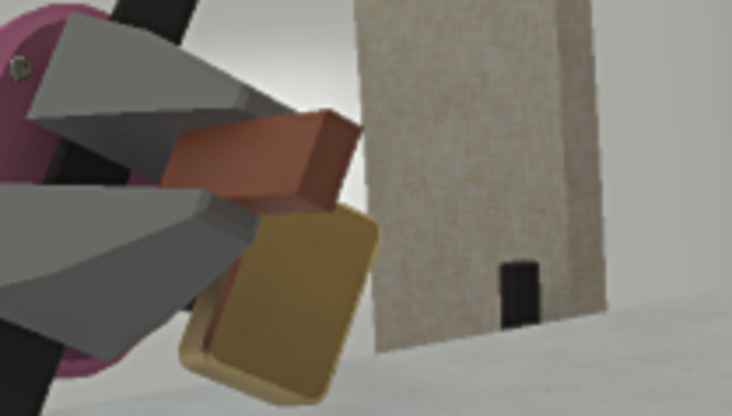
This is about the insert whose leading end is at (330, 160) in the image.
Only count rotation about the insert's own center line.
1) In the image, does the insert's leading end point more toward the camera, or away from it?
toward
